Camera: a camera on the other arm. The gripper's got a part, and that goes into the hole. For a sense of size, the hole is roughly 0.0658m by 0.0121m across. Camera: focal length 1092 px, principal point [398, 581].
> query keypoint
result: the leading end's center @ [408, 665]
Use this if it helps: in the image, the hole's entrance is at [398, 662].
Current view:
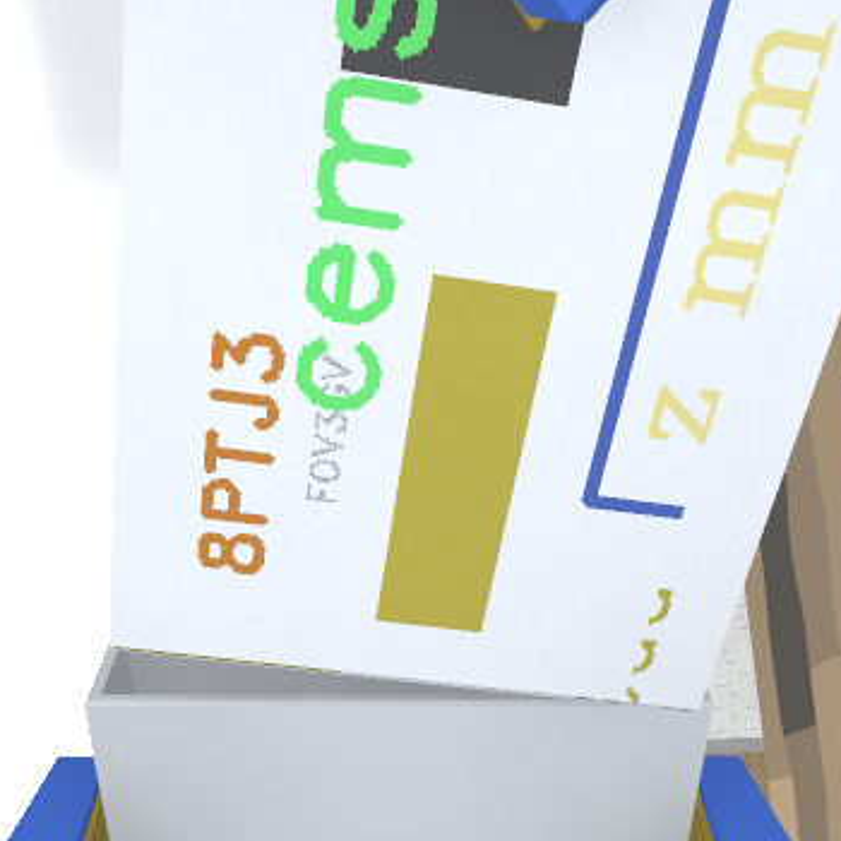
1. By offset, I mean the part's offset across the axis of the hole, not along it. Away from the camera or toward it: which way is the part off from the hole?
toward
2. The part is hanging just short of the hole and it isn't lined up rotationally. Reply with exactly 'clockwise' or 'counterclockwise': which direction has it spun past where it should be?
counterclockwise
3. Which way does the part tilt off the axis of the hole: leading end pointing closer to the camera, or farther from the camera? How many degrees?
1° closer
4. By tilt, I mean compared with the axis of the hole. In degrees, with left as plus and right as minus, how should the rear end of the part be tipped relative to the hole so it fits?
+9°
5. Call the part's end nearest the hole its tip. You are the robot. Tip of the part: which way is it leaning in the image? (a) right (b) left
b
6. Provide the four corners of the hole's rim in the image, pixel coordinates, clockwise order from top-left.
[124, 633], [673, 633], [696, 694], [101, 694]
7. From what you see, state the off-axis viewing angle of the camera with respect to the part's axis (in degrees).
56
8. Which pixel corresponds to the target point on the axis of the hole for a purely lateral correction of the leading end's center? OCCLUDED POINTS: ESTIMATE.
[398, 628]
